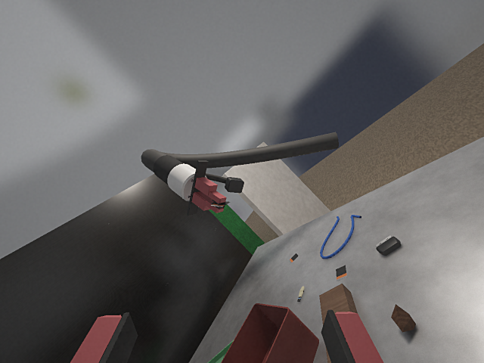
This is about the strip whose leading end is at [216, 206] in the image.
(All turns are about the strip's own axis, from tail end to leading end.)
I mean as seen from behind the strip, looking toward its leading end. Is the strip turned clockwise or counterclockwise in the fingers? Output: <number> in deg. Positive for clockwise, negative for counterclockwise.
+16
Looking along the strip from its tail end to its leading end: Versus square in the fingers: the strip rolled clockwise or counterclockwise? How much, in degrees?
Clockwise, 16°
